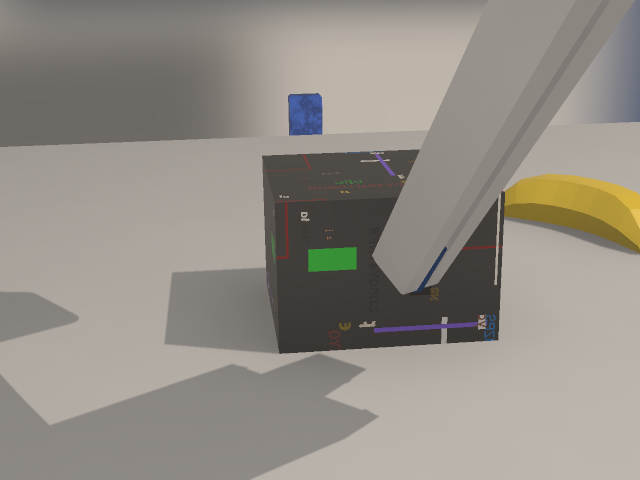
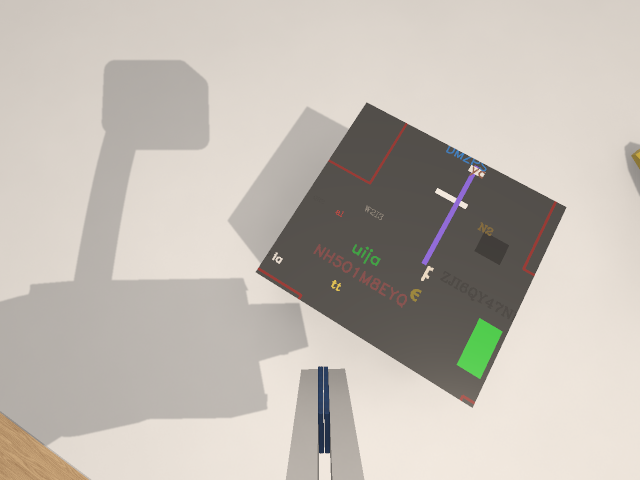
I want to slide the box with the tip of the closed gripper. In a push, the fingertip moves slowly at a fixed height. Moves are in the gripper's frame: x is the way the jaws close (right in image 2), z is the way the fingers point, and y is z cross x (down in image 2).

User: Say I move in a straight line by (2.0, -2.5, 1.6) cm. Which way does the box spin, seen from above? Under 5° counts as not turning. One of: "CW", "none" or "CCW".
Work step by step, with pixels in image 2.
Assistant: The push goes from (323, 384) to (372, 300).
In image 2, it goes mostly up.
The center of mass is at (395, 253). Projected to the push's height, it's at (400, 249).
The push's line passes through the center of mass.
Pushing up, through the center of mass, slides it with almost no turn.
Answer: none

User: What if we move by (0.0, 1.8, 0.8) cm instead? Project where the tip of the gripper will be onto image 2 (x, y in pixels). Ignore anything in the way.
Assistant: (323, 405)

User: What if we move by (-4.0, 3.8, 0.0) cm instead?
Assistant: (227, 459)

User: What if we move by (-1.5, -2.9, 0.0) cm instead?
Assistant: (278, 318)

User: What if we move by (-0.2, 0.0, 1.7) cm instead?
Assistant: (316, 354)
